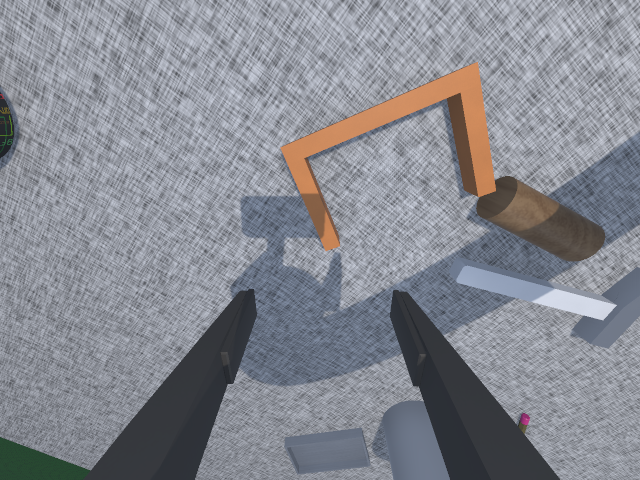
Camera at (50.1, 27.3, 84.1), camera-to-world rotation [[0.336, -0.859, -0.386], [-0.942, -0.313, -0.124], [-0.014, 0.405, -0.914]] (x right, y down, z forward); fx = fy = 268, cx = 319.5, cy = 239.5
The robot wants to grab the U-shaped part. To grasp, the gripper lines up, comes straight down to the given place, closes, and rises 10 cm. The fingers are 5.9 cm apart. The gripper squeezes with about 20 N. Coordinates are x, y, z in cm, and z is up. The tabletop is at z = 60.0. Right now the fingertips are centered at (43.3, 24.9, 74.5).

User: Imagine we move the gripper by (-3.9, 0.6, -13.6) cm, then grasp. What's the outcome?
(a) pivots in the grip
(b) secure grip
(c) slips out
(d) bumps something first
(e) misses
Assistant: d

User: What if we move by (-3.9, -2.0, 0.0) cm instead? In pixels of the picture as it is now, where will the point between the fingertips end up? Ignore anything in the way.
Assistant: (334, 373)

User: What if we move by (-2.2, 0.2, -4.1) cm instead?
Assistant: (307, 288)

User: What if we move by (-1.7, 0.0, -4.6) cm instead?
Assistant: (313, 277)

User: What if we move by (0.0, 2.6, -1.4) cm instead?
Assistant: (271, 268)
